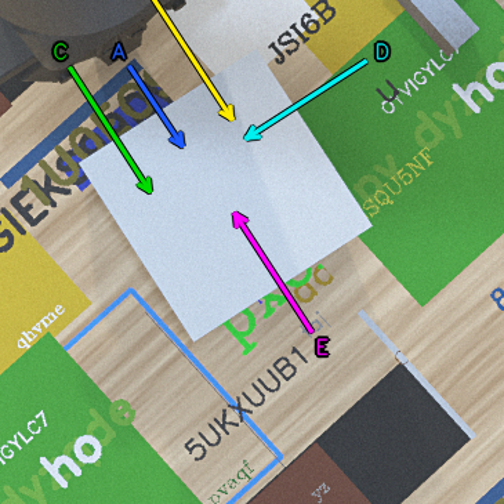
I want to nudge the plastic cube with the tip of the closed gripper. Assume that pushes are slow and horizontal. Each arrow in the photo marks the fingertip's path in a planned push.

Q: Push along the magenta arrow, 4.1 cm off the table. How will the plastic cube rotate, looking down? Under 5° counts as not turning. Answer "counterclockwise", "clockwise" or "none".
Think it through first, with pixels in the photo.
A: The push goes from (311, 331) to (235, 214).
In the photo, it goes mostly up.
The center of mass is at (222, 201).
The push's line passes through the center of mass.
Pushing up, through the center of mass, slides it with almost no turn.
Answer: none
